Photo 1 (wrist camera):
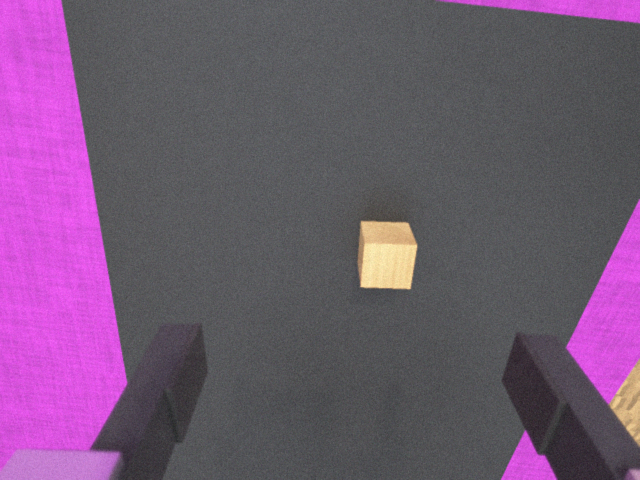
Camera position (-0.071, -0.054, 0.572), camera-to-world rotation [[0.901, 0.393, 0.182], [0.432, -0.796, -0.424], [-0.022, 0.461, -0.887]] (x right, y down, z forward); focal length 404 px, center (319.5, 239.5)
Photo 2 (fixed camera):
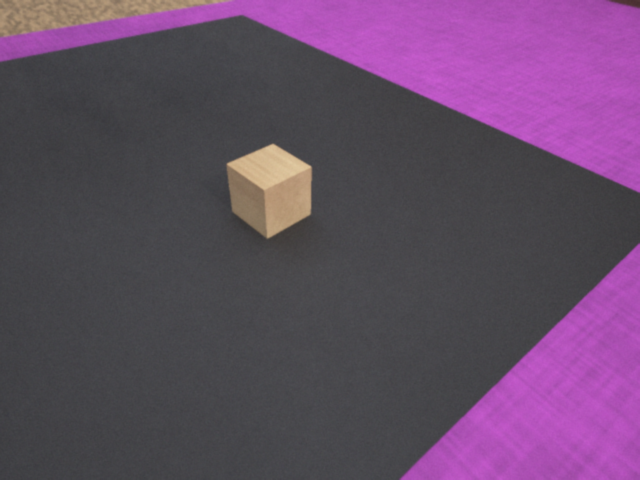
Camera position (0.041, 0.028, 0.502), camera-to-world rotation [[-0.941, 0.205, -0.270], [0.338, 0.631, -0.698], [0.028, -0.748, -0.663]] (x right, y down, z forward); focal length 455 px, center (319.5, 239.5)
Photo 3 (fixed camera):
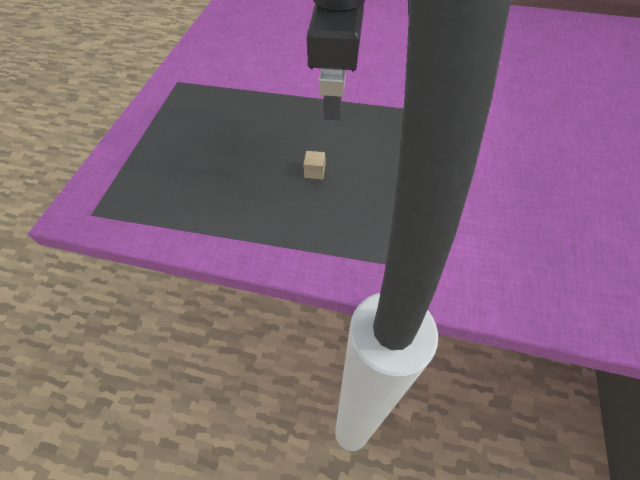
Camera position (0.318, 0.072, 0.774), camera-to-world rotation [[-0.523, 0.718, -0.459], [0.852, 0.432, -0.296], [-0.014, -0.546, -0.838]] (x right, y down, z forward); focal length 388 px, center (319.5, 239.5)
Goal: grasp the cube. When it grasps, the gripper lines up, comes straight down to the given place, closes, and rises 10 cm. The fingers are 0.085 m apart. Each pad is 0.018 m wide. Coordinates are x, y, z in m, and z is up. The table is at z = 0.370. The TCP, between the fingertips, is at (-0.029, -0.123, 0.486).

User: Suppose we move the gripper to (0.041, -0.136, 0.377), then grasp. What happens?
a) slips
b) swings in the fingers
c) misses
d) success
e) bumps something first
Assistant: e
